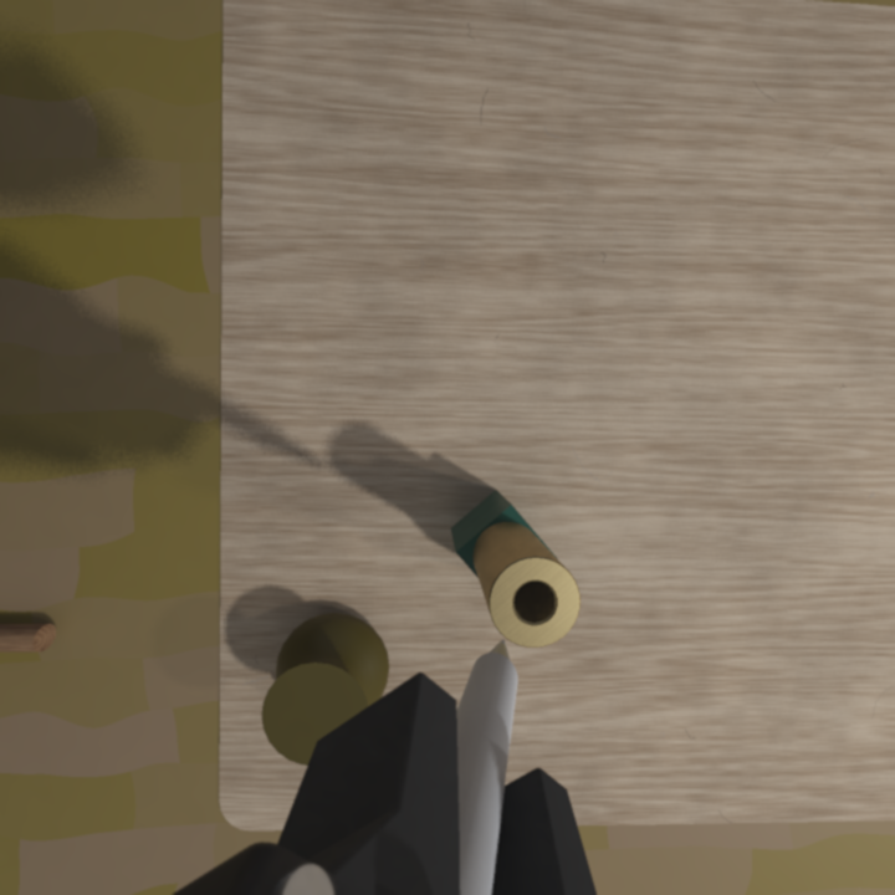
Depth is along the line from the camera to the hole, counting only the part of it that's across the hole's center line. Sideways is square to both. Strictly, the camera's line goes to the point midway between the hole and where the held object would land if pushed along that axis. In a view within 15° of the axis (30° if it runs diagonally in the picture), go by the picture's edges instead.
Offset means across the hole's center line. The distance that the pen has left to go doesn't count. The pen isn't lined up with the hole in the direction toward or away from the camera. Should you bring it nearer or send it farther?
Nearer
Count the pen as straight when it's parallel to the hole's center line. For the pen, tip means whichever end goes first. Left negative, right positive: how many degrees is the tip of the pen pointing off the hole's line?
10.9°
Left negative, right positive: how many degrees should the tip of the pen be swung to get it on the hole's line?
-10.9°
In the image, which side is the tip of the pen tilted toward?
Right
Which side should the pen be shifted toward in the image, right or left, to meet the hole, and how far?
Right, 13.3 mm
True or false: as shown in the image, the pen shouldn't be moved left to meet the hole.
True
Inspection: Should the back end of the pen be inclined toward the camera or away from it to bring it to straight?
The back end should be inclined 13.5° away from the camera.
